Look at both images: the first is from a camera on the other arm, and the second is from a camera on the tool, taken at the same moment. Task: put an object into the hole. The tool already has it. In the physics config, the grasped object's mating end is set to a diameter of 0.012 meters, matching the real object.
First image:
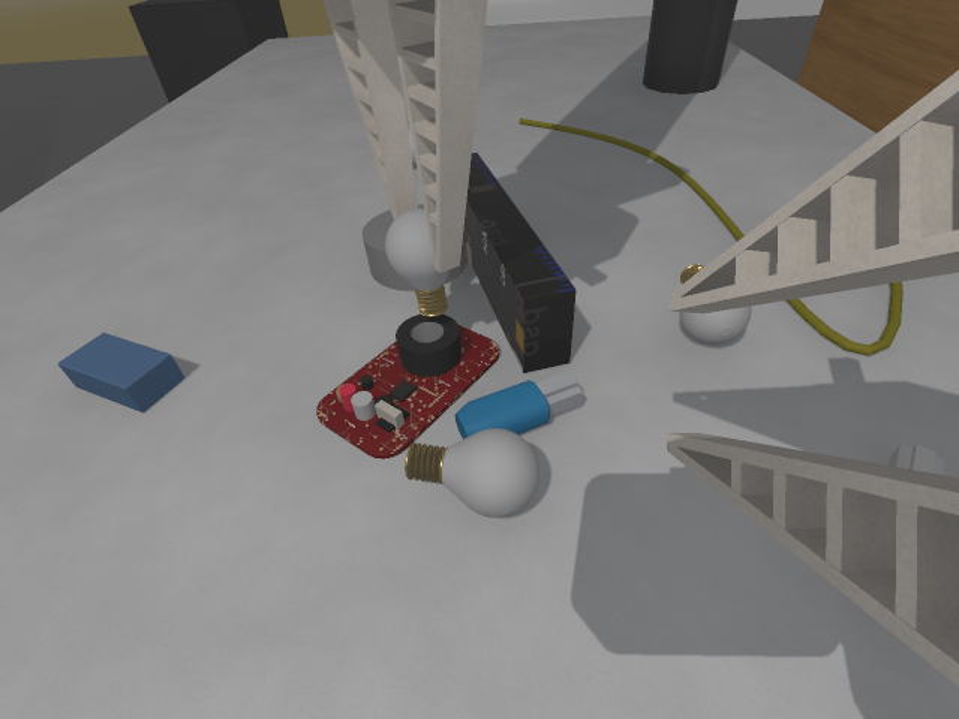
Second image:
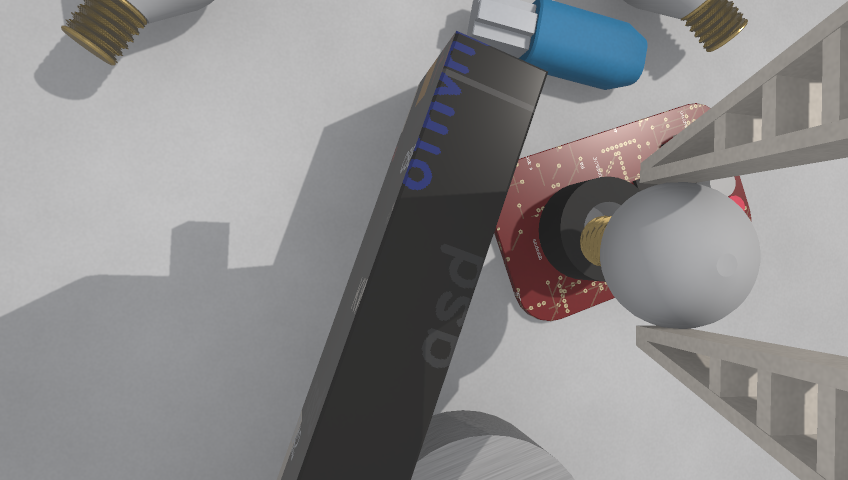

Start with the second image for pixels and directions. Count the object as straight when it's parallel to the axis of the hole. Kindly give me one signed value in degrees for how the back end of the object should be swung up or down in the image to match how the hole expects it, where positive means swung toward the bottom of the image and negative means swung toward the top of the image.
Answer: -7°
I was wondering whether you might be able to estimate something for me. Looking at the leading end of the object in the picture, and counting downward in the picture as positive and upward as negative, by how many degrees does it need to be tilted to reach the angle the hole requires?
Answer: +7°
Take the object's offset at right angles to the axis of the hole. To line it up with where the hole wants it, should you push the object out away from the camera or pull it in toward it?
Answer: Push out
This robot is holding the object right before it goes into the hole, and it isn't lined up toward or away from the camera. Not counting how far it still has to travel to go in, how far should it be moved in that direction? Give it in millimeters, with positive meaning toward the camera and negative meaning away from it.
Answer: -5.9 mm
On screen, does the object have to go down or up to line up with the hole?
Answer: Up
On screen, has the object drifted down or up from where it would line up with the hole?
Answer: Down
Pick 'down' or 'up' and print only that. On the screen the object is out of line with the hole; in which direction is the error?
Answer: down
